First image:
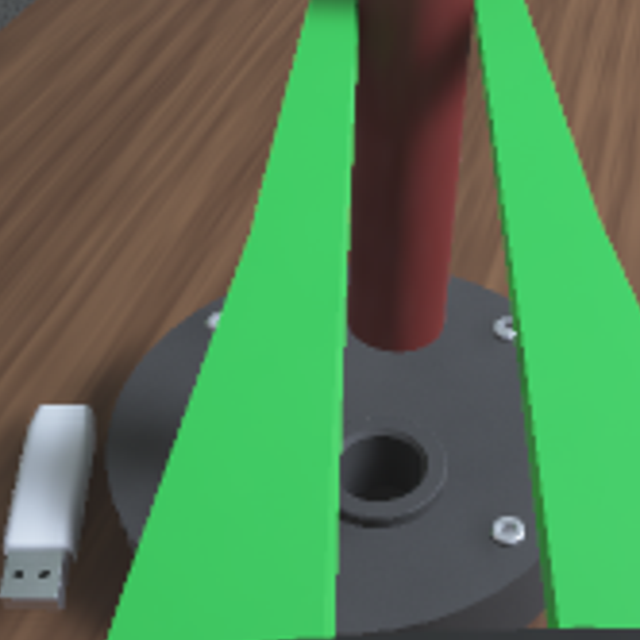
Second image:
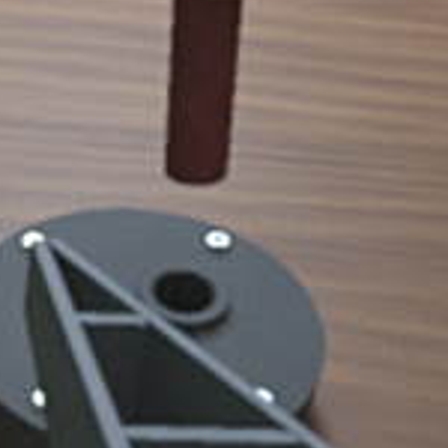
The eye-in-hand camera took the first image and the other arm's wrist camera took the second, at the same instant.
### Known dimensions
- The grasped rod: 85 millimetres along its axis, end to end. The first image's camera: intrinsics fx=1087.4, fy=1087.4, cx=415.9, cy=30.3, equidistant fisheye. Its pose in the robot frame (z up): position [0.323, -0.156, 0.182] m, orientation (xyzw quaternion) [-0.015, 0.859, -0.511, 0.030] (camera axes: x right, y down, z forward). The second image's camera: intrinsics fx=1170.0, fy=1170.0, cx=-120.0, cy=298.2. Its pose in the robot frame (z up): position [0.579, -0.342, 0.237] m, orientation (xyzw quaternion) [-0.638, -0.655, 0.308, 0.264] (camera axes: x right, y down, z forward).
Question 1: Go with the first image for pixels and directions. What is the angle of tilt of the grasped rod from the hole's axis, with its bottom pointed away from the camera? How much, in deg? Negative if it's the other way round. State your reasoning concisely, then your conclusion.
Bottom at [395, 319]
50 mm back along its center line: [413, 38]
If it were straight, that would be at [378, 47]
The difference has a component of 8.3 px away from the camera
At about 3.59 px/mm, that's 8.3 / 3.59 = 2.3 mm
Its back end leans asin(2.3 / 50) = 3° that way, so its bottom points toward the camera
=> -3
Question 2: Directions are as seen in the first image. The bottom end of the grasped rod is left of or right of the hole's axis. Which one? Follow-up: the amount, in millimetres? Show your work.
Bottom at [395, 319], hole at [378, 464]
Gap along the axis ≈ 36.4 mm
Pushed straight in, it lands at [405, 461]
Its miss has a component of 26.5 px right
Scale that way ≈ 5.5 px/mm
Offset = 26.5 / 5.5 = 4.8 mm
=> Right, 4.8 mm
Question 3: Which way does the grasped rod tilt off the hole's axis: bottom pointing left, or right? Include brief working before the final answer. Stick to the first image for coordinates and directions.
Bottom at [395, 319]
50 mm back along its center line: [413, 38]
If it were straight, that would be at [378, 47]
The difference has a component of 36.3 px right
At about 7.38 px/mm, that's 36.3 / 7.38 = 4.9 mm
Its back end leans asin(4.9 / 50) = 6° that way, so its bottom points left
=> Left
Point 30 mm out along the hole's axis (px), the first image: [368, 351]
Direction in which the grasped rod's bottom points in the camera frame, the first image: [-0.06, 0.90, 0.43]
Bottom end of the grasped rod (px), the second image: [195, 170]
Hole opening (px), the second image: [183, 291]
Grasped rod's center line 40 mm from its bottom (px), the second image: [206, 19]
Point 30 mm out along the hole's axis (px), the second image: [199, 202]
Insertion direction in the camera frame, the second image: [0.05, 0.74, 0.67]
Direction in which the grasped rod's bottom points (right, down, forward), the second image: [0.10, 0.80, 0.60]
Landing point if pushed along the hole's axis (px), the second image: [177, 279]
